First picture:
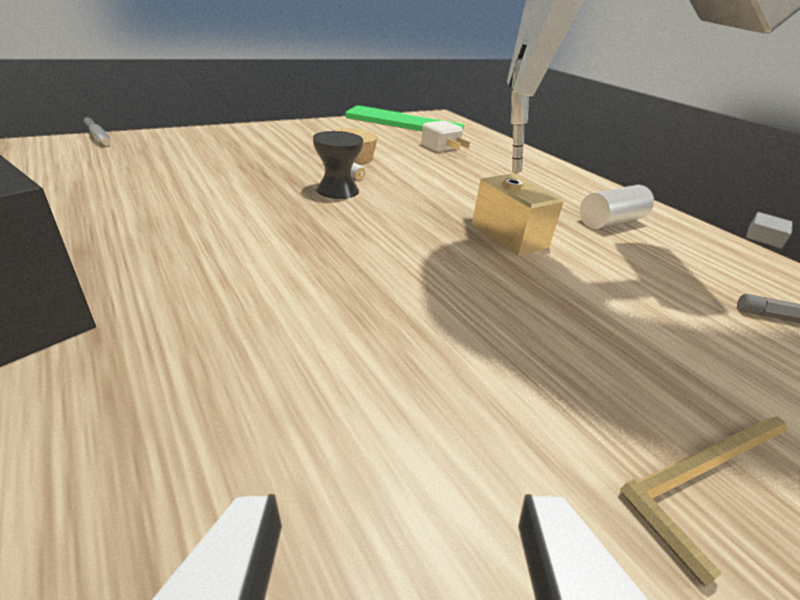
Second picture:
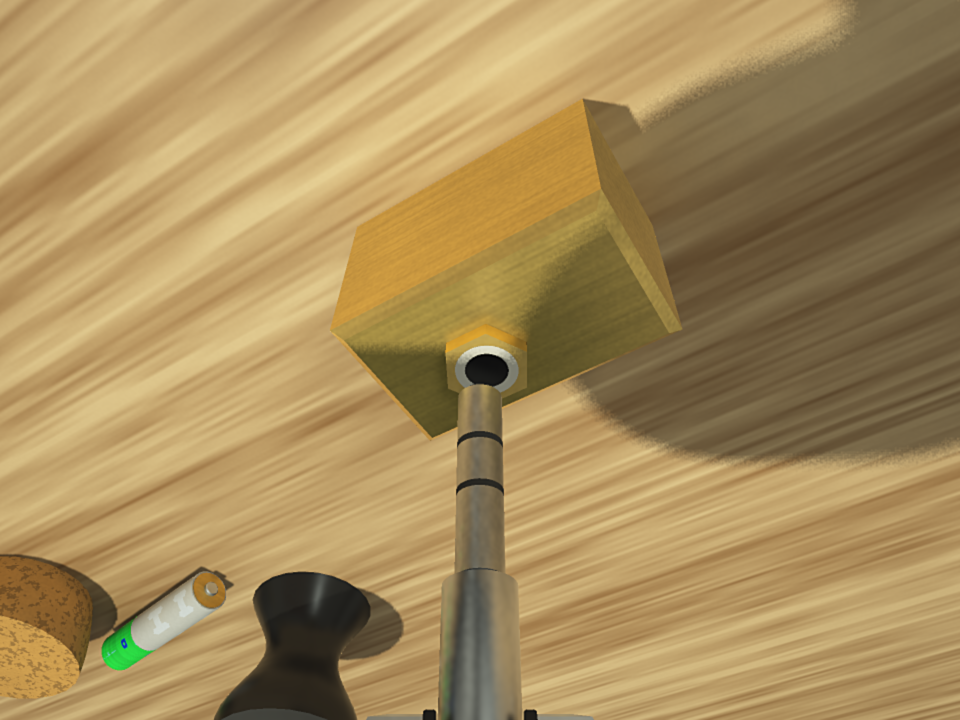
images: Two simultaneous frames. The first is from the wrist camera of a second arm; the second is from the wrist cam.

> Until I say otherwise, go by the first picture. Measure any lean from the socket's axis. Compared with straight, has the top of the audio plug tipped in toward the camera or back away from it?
It has tipped 4 degrees in toward the camera.
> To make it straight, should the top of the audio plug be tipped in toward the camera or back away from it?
It should be tipped 4 degrees back away from the camera.
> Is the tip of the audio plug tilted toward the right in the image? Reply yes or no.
yes
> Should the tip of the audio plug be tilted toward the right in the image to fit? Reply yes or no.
no
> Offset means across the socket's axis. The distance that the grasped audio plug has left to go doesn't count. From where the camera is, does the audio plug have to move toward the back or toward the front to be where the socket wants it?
front
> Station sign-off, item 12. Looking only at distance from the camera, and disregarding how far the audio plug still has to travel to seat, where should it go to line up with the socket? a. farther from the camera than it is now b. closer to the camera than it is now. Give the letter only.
b
